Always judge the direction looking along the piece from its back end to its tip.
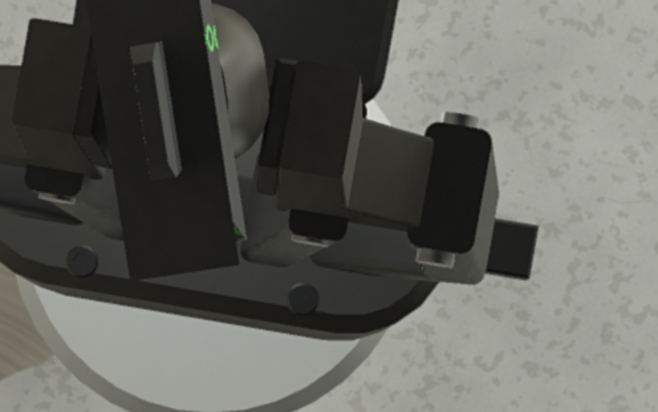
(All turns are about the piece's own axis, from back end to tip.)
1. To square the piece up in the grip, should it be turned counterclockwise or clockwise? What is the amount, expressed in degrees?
Counterclockwise, 18°
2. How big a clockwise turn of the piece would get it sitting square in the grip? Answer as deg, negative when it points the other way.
-18
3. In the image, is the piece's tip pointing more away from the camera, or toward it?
Toward
